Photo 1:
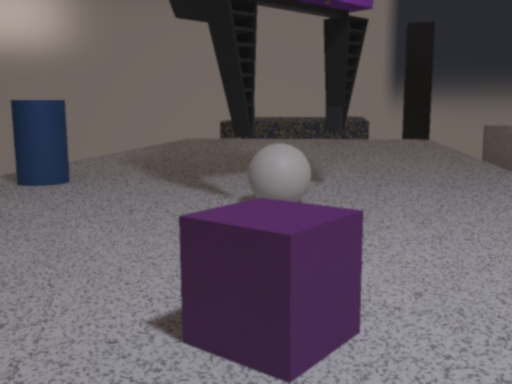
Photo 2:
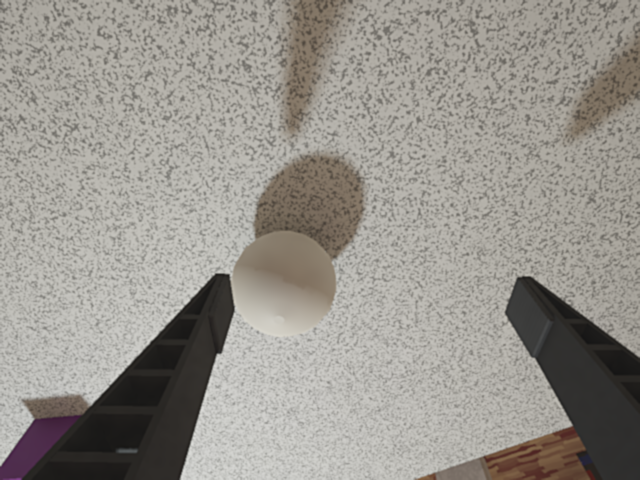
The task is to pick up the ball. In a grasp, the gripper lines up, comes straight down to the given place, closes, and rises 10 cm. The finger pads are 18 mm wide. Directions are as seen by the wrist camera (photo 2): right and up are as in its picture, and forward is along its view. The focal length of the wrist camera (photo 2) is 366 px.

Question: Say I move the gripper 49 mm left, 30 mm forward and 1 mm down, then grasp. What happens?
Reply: It's held firmly, and lifts cleanly.

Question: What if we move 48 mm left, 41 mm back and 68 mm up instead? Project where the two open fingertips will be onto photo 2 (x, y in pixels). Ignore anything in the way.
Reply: (12, 55) and (407, 57)

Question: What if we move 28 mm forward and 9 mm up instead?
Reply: (247, 262) and (477, 264)

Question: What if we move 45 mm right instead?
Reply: (352, 291) and (630, 294)

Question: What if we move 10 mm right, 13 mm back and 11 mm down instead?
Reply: (254, 329) and (560, 332)

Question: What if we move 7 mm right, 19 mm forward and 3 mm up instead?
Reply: (258, 278) and (502, 280)

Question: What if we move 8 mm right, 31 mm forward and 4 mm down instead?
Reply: (265, 290) and (491, 292)

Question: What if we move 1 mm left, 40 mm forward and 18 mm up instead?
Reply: (251, 244) and (465, 246)
